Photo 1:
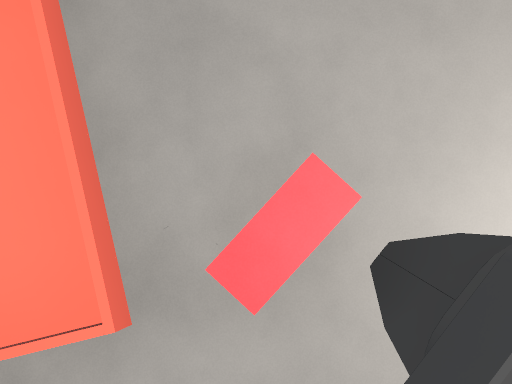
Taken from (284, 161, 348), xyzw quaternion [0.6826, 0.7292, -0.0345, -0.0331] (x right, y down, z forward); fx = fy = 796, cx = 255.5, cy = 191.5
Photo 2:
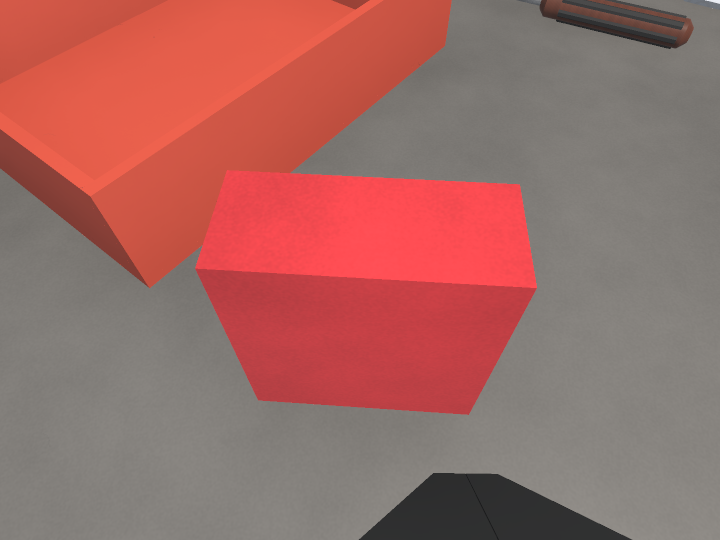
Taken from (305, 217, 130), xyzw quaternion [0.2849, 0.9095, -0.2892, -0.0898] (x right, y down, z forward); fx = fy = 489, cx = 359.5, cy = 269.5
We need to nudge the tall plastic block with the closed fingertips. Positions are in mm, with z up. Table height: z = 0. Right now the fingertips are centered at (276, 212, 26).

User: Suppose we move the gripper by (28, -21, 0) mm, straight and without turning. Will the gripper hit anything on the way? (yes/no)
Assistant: no

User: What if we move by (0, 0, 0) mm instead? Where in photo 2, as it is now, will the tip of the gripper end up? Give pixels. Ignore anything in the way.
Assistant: (464, 486)

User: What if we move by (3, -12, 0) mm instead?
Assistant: (417, 444)

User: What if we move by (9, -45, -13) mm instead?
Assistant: (310, 364)
